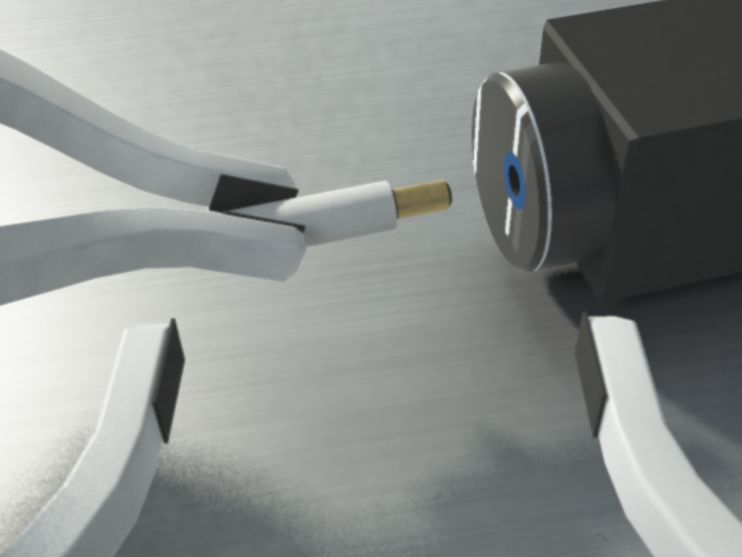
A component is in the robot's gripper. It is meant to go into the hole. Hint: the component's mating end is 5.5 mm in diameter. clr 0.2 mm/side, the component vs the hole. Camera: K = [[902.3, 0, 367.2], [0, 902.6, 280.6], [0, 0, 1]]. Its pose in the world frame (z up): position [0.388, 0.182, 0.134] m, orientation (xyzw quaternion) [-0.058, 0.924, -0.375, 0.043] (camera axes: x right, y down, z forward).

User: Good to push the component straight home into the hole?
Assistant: Yes. It's lined up and straight, so guide it straight in.

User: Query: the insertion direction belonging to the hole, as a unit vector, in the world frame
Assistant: [-0.93, -0.38, 0.00]

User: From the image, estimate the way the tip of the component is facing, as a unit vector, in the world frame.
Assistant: [-0.93, -0.38, 0.00]

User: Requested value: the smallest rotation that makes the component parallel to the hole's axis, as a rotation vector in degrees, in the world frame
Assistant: [0, 0, 0]

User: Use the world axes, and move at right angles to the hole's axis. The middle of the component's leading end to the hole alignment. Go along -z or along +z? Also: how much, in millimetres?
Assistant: 0 mm

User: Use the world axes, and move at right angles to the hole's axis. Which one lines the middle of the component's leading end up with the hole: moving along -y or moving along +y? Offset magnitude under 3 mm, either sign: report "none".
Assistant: none

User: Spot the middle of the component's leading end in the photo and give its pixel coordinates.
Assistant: [449, 193]

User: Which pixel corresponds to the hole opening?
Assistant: [514, 180]

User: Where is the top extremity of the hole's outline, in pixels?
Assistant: [511, 164]

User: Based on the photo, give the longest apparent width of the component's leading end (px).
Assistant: 21 px

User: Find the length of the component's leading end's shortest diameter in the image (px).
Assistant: 5 px

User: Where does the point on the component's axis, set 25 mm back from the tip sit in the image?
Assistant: [313, 220]

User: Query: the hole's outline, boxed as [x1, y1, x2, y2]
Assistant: [508, 164, 520, 196]

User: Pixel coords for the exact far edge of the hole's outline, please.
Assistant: [509, 181]

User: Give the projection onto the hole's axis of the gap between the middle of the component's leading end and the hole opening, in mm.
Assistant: 12 mm

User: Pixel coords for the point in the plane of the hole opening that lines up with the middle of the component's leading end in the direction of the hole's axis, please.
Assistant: [514, 181]

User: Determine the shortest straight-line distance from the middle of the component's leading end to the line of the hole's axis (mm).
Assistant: 0 mm
